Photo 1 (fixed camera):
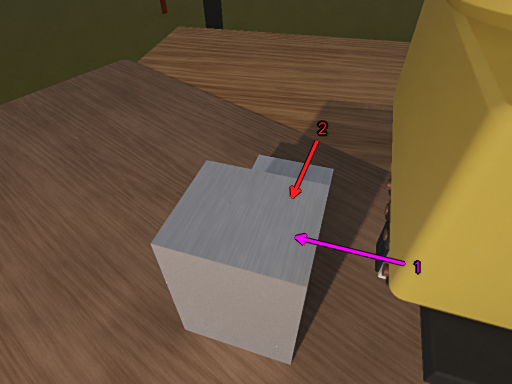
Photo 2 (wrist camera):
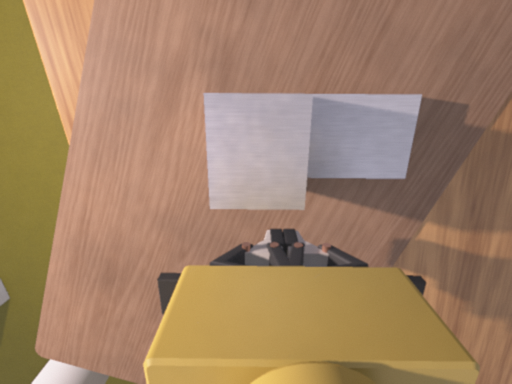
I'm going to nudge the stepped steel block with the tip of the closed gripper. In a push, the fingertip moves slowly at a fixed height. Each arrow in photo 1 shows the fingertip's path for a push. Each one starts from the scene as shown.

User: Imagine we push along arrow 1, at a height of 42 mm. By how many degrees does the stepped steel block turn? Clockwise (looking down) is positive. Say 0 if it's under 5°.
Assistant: 0

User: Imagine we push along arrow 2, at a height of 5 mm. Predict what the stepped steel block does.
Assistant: It slides along with almost no turn.
